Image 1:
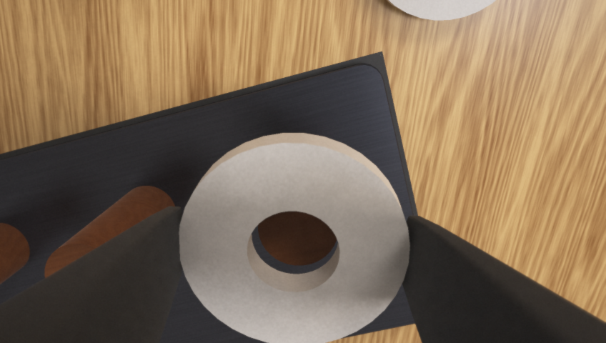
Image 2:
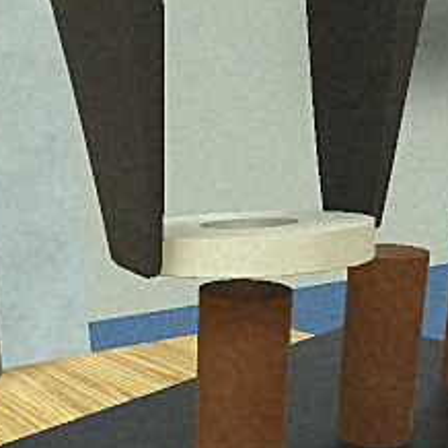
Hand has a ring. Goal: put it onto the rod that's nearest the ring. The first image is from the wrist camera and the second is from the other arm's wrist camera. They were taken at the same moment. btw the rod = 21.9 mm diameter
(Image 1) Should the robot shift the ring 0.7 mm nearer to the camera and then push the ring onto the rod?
No. That move goes the wrong way. Tilt the ring's tail end 5 deg nearer to the camera, pivoting on its leading end. Move the ring 0.7 mm further from the camera. Then guide it straight on.
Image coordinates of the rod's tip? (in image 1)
(298, 228)
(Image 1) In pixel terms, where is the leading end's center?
(295, 236)
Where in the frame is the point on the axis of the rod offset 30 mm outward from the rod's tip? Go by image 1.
(289, 283)
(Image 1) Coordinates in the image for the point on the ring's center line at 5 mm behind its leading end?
(293, 246)
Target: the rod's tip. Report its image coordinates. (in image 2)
(245, 289)
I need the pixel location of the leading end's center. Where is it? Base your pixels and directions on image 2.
(250, 259)
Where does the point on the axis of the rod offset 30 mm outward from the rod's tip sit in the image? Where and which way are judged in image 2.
(250, 155)
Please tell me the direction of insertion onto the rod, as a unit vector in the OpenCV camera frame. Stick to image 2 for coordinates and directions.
[-0.01, 0.93, 0.36]
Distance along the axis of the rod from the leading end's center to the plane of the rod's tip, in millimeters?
7.1 mm
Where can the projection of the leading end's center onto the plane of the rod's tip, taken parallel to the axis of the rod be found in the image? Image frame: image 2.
(249, 289)
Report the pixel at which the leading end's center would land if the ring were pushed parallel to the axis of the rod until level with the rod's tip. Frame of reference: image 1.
(296, 226)
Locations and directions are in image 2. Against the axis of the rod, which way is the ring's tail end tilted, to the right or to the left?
Left
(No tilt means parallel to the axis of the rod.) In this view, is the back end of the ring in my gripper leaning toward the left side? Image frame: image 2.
Yes
